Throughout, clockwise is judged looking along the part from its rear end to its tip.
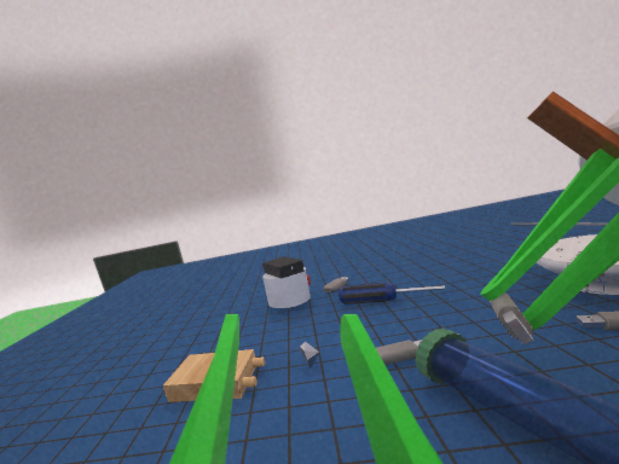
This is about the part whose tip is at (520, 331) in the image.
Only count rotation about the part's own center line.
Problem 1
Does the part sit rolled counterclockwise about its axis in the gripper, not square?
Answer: Yes

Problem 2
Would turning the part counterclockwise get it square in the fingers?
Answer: No
